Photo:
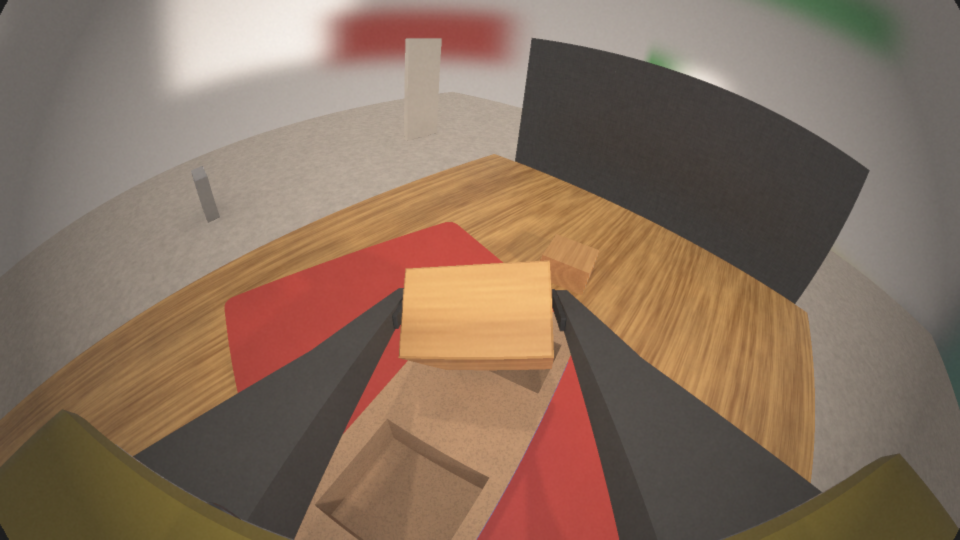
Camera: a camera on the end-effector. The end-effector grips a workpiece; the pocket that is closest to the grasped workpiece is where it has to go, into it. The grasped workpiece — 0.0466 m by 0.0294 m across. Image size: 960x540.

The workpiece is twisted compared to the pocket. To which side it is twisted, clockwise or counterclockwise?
Counterclockwise
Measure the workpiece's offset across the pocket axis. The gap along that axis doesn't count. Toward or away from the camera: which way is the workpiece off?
Toward the camera
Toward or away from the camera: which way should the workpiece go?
Away from the camera
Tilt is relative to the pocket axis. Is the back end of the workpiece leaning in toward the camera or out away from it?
toward
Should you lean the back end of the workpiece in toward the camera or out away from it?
away
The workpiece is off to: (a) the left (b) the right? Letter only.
a
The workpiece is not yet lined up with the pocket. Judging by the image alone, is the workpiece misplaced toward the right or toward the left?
Toward the left
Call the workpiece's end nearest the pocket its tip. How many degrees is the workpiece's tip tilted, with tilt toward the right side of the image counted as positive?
9.2°
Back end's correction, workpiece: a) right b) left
a
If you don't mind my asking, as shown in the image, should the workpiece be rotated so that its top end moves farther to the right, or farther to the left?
Its top end should move 9.2° farther to the right.
